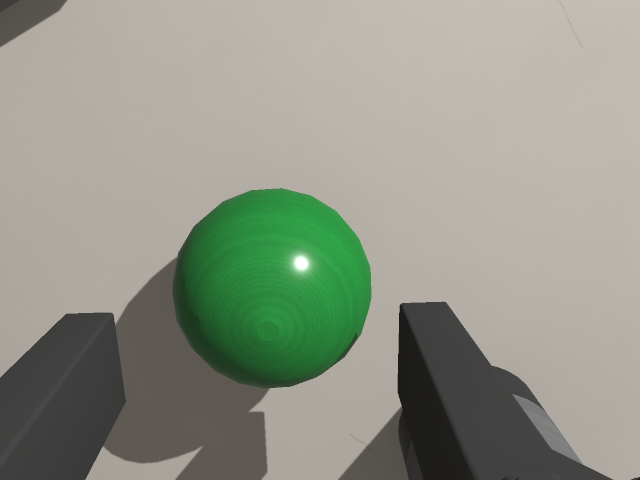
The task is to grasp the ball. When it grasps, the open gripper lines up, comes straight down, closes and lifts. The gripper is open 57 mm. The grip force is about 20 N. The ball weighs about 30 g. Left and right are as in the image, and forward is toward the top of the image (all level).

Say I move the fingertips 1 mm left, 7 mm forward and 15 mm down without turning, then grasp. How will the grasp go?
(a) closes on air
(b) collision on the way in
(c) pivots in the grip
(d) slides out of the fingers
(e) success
e

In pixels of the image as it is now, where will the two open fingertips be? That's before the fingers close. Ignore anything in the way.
(131, 300) and (384, 292)

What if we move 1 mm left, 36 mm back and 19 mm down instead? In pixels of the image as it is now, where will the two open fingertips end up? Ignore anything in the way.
(152, 446) and (375, 438)

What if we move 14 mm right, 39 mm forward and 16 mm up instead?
(154, 184) and (514, 175)

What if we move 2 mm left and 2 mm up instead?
(108, 363) and (391, 354)

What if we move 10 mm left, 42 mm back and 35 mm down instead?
(136, 429) and (337, 422)
